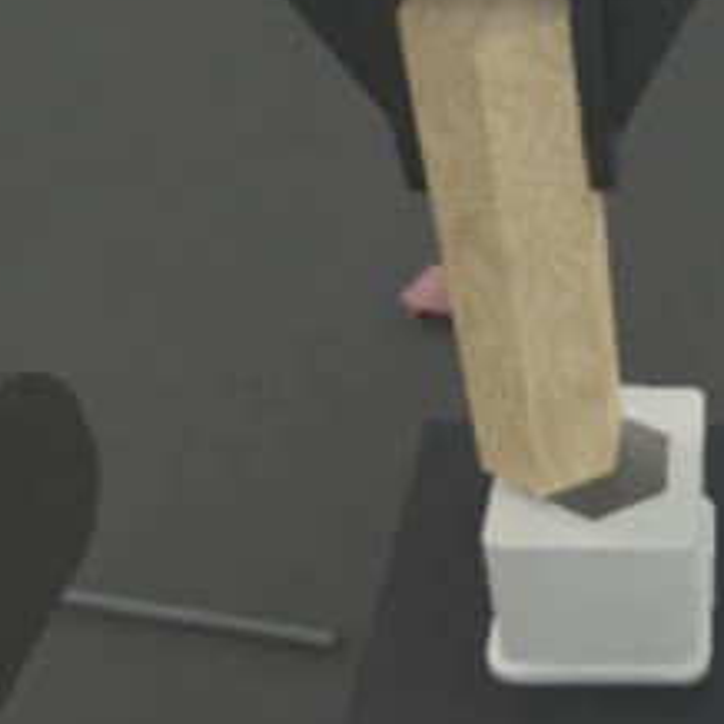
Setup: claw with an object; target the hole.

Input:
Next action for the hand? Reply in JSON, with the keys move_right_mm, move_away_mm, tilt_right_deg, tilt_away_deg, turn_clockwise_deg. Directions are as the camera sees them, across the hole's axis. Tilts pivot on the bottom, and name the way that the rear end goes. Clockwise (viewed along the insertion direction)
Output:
{"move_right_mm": 6.7, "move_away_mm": -1.7, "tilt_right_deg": 2, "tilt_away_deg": -1, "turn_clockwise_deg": -2}
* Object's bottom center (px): (553, 442)
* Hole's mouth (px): (599, 462)
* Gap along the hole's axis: 3.5 mm
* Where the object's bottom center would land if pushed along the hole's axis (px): (555, 459)
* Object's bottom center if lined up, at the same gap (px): (598, 446)
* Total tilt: 2°
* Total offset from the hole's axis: 6.9 mm
